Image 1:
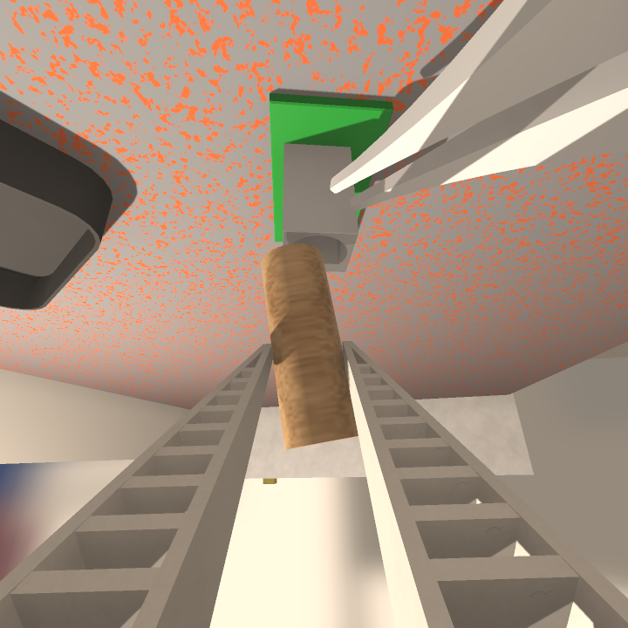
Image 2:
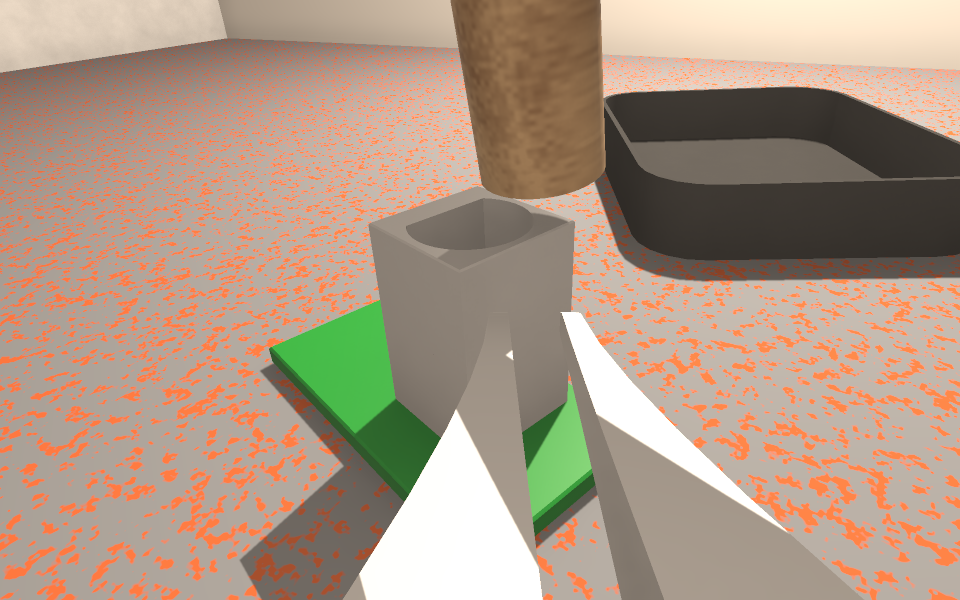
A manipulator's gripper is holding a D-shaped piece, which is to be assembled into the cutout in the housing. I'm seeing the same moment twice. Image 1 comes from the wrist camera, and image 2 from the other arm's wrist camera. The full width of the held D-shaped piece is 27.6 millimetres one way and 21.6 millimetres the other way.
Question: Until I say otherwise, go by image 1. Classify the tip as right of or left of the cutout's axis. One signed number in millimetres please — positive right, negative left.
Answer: -12
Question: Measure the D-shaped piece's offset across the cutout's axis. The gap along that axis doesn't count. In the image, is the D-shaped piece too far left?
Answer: Yes
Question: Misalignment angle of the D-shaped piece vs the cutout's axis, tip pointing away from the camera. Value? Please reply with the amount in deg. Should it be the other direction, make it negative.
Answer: -1
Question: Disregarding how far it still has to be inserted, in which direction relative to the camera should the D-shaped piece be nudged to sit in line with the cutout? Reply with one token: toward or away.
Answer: away
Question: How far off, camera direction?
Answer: 12 mm too close to the camera.
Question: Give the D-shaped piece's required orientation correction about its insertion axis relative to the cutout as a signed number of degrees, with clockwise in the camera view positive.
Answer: 6°
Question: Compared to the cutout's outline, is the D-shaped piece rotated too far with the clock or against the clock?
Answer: against
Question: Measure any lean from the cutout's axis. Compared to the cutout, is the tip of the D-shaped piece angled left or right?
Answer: Left.
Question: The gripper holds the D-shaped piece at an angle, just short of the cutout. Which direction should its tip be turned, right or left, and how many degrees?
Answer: Right, 8 degrees
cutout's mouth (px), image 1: (317, 254)
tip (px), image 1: (292, 261)
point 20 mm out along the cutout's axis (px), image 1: (318, 290)
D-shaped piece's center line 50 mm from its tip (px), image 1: (310, 372)
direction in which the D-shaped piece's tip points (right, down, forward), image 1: [-0.17, -0.91, 0.37]
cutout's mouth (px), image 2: (469, 221)
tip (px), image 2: (541, 169)
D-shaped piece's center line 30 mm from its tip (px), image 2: (526, 23)
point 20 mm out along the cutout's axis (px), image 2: (464, 134)
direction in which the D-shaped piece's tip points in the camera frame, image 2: [0.16, 0.80, 0.58]
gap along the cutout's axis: 12 mm
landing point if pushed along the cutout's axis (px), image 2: (541, 218)
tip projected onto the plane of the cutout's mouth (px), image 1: (292, 240)
